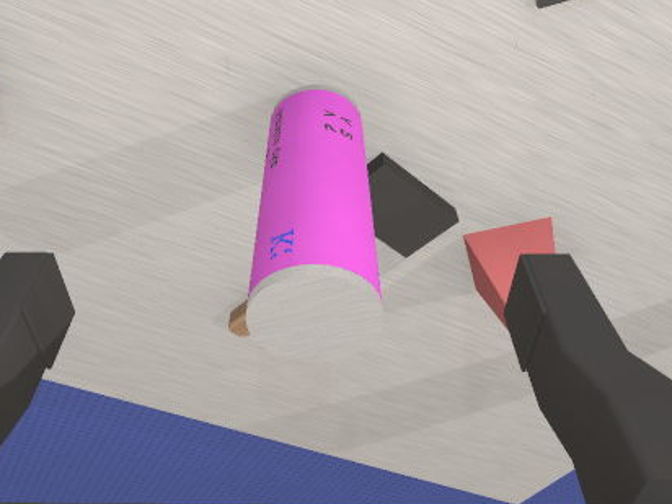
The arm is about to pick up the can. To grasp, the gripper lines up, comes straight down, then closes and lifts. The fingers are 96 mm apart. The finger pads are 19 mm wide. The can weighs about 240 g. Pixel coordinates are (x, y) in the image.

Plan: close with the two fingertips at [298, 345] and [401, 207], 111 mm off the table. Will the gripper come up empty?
No
